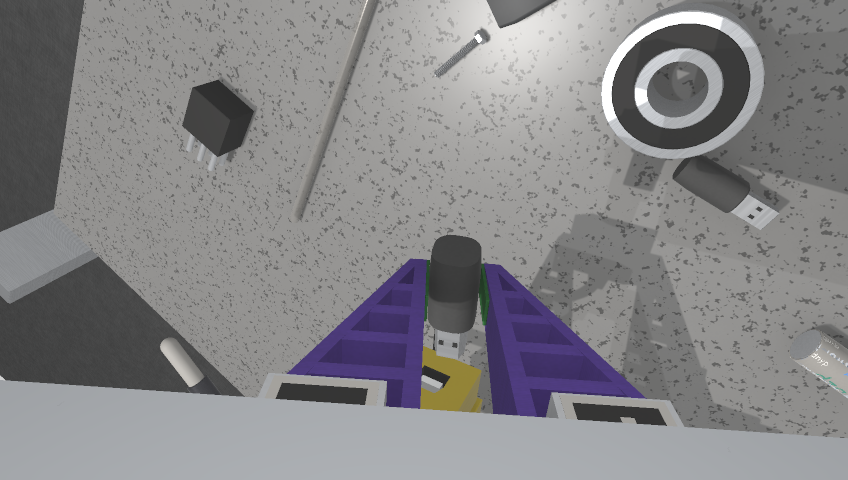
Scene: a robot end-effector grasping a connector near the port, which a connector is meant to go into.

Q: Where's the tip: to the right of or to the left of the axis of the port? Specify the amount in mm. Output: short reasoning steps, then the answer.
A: Tip at [449, 347], port at [431, 379]
Gap along the axis ≈ 14.8 mm
Pushed straight in, it lands at [445, 385]
Its miss has a component of 14.3 px to the right
Scale that way ≈ 3.55 px/mm
Offset = 14.3 / 3.55 = 4.0 mm
=> 4.0 mm right
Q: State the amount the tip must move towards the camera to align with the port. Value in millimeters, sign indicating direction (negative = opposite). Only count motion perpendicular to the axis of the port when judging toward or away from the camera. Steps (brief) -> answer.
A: Tip at [449, 347], port at [431, 379]
Gap along the axis ≈ 14.8 mm
Pushed straight in, it lands at [445, 385]
Its miss has a component of 4.2 px nearer to the camera
Scale that way ≈ 2.73 px/mm
Offset = 4.2 / 2.73 = 1.5 mm
=> -1.5
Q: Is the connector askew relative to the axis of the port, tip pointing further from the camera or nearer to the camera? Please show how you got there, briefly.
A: If it were straight, the connector would be seen about 46° from end-on
It's seen about 40° from end-on
Its back end leans 46 - 40 = 6° nearer to the camera, so its tip points further from the camera
=> further
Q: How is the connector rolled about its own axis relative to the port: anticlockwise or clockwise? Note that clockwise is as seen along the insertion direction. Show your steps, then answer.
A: Across its tip, its midline runs from [435, 344] to [464, 350]
Matched to the port, that would run from [436, 341] to [463, 353]
So it's rolled about 14° anticlockwise
=> anticlockwise
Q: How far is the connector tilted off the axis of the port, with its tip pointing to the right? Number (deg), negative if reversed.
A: 2
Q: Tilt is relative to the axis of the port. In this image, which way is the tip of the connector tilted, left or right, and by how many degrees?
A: Right, 2 degrees
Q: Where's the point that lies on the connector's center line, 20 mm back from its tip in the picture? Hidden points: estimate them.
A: [453, 293]
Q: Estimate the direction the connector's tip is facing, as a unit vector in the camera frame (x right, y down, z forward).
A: [-0.01, 0.78, 0.62]
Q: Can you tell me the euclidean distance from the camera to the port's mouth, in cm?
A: 15.0 cm
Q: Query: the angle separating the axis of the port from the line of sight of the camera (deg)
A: 42
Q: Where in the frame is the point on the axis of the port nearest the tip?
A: [435, 341]
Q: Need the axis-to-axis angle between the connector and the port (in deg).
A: 7
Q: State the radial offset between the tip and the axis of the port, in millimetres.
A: 4.3
